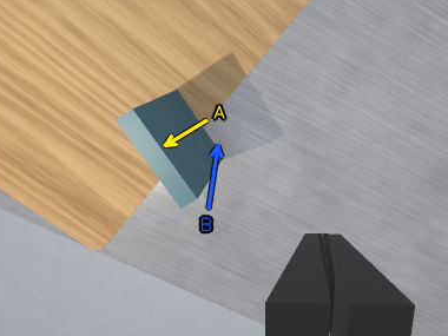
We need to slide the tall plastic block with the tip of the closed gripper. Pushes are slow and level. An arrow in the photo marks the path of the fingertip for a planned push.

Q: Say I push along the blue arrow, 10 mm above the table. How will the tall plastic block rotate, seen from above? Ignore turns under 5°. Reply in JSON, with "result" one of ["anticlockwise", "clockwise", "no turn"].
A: {"result": "anticlockwise"}
